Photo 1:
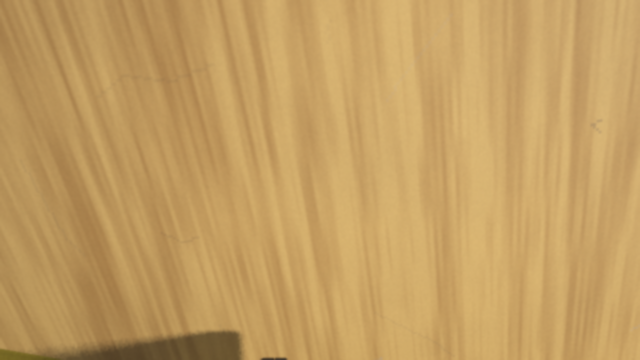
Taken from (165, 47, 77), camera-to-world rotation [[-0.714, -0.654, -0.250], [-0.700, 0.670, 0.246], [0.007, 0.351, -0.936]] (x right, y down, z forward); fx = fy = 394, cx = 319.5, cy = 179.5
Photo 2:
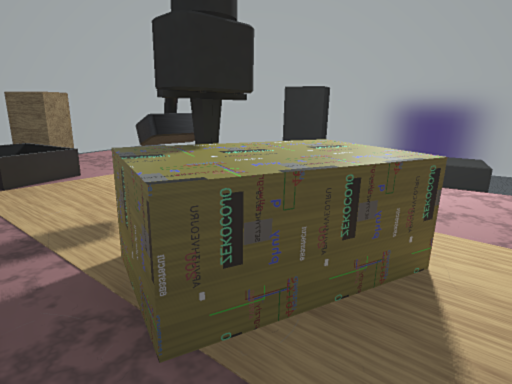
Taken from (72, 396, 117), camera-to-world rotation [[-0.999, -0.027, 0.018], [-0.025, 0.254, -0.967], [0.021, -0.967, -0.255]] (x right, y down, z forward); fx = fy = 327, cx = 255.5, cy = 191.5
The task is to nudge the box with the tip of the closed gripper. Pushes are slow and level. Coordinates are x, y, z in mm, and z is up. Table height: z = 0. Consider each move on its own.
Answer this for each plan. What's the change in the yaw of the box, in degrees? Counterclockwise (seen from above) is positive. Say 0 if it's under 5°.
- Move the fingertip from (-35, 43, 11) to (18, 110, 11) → 0
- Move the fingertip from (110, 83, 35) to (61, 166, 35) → 0
